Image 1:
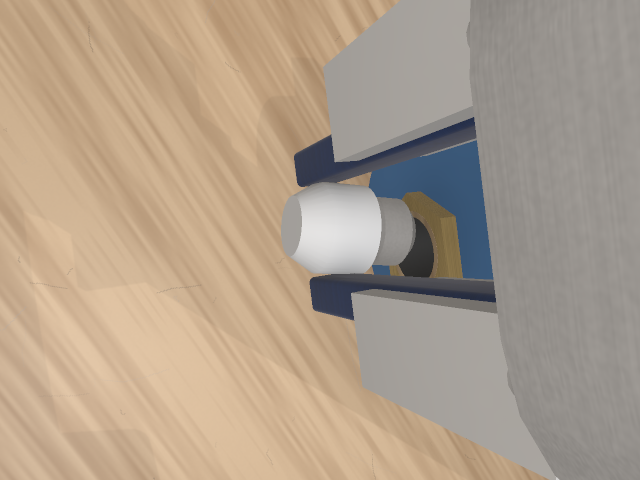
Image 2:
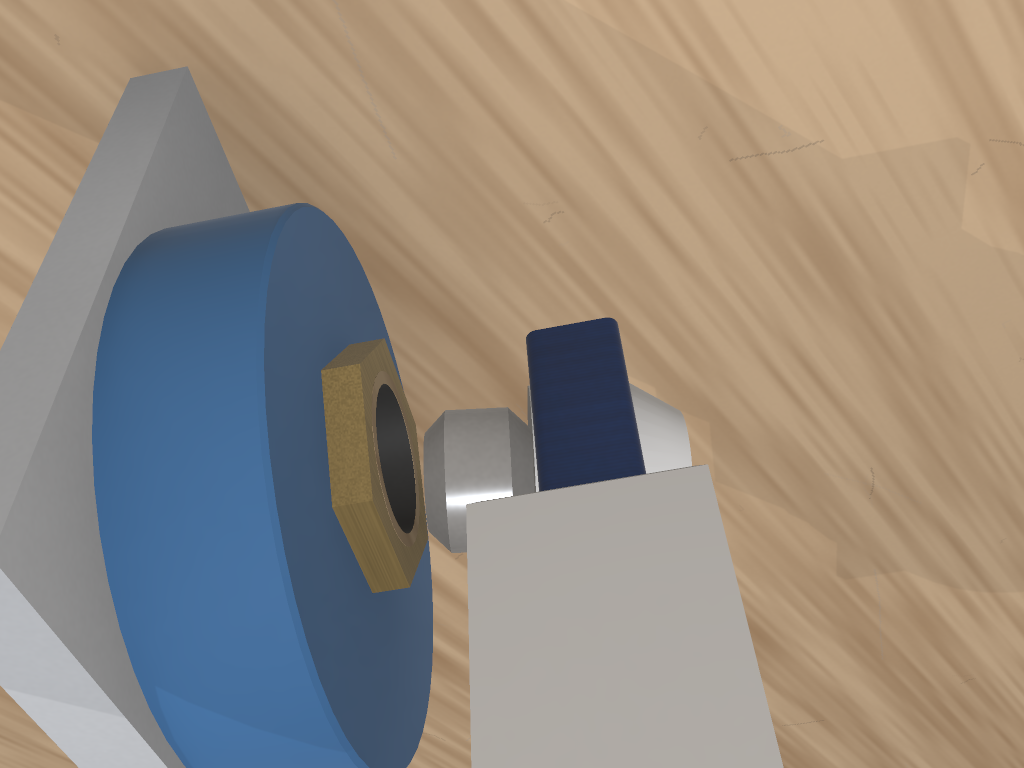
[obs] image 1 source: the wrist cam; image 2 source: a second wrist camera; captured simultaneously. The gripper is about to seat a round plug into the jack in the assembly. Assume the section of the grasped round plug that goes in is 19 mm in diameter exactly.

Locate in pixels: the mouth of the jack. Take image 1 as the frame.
(413, 250)

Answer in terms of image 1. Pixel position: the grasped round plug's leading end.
(402, 232)

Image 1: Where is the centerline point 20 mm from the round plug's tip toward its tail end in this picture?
(339, 228)

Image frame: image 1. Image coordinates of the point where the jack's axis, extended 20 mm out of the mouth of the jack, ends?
(351, 260)

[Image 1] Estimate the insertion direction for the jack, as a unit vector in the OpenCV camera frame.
[0.91, -0.12, 0.39]

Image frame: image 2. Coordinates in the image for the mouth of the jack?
(396, 458)

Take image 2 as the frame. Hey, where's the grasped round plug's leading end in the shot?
(427, 482)

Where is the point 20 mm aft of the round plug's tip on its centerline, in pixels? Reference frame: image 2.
(577, 474)

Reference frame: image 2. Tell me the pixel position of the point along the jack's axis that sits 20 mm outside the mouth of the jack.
(548, 432)

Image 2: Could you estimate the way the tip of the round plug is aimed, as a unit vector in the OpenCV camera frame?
[-1.00, 0.05, -0.01]

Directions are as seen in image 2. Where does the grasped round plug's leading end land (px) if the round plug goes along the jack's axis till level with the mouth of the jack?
(407, 485)

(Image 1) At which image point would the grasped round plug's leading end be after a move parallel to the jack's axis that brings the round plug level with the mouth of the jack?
(410, 231)

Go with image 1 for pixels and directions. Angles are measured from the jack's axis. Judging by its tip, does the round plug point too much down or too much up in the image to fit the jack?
down

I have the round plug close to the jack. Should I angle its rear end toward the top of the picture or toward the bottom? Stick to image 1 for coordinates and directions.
Bottom

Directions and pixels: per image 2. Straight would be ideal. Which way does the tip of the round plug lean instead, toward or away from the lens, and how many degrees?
Toward the lens, 7°

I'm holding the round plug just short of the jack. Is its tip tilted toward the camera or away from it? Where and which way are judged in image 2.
Toward the camera.
